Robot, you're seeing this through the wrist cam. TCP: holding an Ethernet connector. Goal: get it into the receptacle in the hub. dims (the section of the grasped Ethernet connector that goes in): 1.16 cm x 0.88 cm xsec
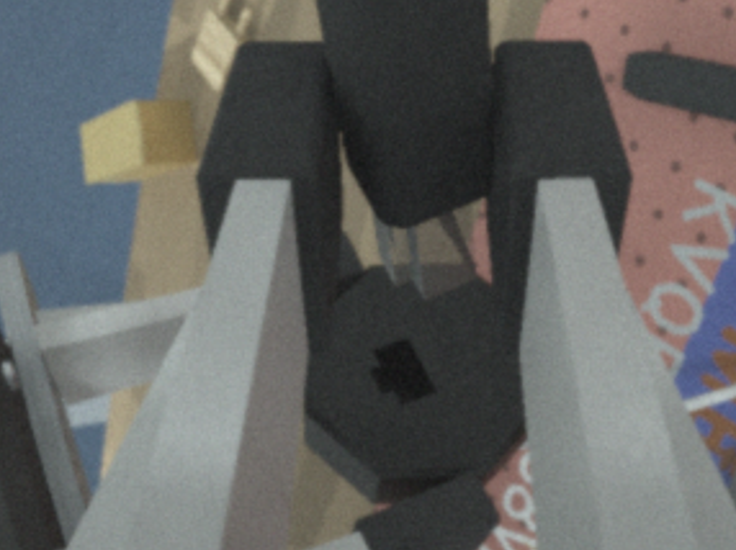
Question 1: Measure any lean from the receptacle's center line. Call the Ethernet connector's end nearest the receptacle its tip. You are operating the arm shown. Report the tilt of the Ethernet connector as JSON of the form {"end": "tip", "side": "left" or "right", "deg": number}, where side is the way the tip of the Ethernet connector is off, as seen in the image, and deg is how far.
{"end": "tip", "side": "right", "deg": 11.1}
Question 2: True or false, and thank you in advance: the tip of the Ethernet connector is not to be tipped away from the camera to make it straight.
False
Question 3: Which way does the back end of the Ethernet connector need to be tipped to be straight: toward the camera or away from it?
The back end needs to be tipped toward the camera.
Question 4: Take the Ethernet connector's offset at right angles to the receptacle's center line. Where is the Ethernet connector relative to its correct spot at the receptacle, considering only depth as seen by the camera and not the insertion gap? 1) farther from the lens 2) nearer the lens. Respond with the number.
2
